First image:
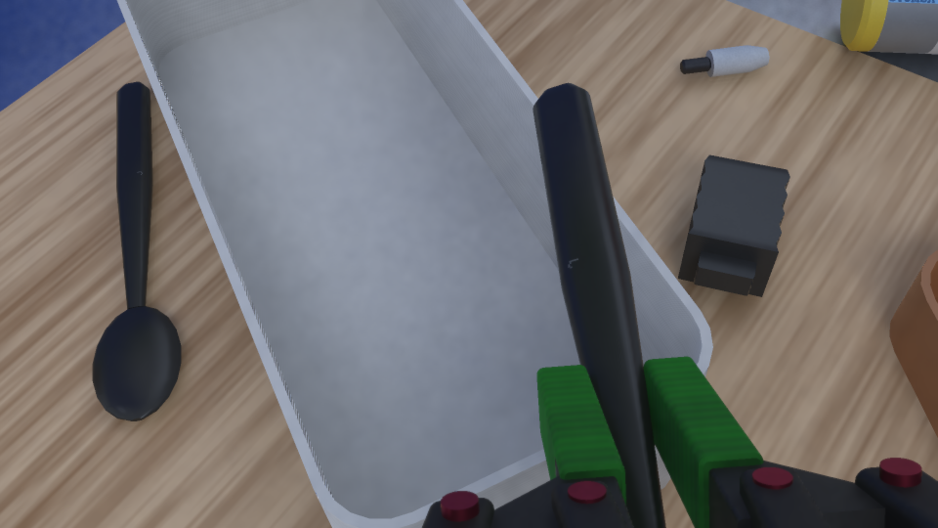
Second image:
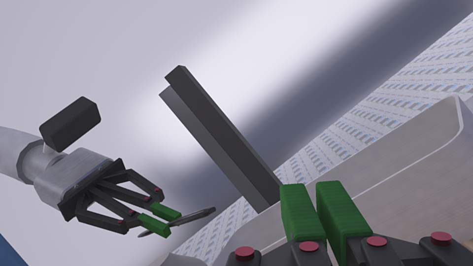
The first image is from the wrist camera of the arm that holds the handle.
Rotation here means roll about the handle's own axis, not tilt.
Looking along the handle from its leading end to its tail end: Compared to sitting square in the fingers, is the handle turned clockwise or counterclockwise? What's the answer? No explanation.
Clockwise

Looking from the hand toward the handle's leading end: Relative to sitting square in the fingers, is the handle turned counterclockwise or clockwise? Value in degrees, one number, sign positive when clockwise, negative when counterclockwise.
-17

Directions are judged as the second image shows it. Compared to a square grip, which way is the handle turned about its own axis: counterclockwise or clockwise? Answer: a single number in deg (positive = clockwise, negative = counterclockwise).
17
